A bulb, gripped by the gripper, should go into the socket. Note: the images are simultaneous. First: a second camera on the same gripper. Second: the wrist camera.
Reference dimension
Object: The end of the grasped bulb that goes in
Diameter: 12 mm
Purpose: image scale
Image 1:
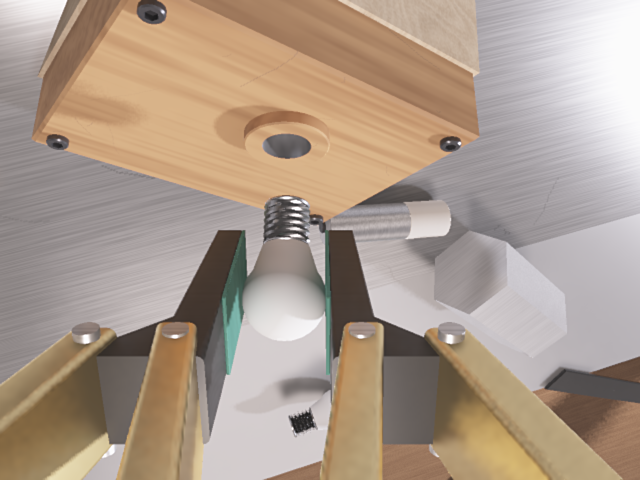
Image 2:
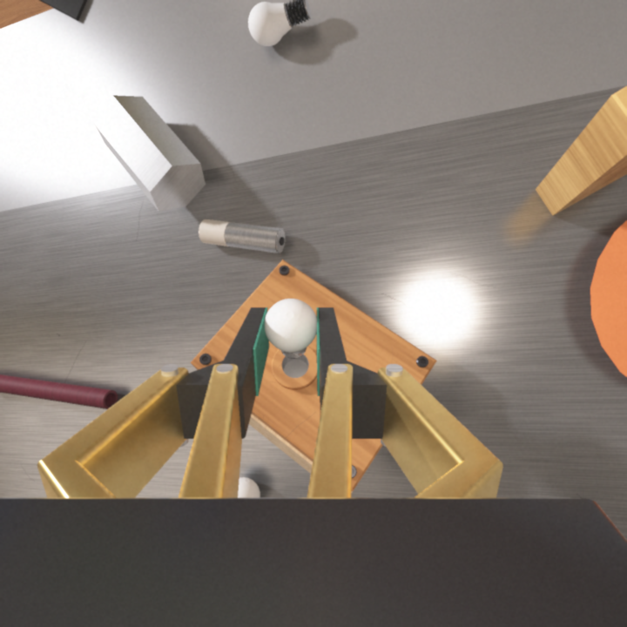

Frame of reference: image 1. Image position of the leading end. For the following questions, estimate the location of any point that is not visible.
(287, 204)
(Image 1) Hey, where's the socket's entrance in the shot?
(286, 146)
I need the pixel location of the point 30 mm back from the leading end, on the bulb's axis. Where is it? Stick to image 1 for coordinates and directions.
(283, 317)
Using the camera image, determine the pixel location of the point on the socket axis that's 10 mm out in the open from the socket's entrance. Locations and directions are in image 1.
(286, 180)
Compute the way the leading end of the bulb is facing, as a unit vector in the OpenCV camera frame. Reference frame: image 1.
[0.01, -0.92, 0.38]
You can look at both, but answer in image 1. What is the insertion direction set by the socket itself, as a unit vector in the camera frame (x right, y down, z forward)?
[0.00, -0.92, 0.38]
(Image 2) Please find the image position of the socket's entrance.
(295, 364)
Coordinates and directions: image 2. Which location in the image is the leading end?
(293, 346)
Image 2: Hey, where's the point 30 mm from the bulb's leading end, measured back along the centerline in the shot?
(290, 320)
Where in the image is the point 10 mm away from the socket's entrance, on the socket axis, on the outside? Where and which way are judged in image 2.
(294, 358)
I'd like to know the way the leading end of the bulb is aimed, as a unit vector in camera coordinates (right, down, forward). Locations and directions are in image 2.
[-0.01, 0.40, 0.91]
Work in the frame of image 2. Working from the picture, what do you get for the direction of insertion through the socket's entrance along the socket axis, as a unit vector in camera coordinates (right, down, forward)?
[0.00, 0.40, 0.91]
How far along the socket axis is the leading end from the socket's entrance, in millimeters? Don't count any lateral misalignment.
14.8 mm
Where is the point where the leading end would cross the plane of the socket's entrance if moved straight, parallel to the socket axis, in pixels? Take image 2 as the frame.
(294, 356)
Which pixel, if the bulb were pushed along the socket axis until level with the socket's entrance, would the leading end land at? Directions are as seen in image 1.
(288, 153)
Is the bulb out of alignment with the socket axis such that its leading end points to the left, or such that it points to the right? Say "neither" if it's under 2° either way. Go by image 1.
neither
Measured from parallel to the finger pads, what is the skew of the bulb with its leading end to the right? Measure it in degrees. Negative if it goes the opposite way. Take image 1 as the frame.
1
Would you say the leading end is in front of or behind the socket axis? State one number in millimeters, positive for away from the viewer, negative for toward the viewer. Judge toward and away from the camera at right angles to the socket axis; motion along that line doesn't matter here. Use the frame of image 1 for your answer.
3.8
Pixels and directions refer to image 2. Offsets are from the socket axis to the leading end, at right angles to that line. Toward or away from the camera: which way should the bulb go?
Toward the camera
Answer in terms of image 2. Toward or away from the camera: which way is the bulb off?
Away from the camera
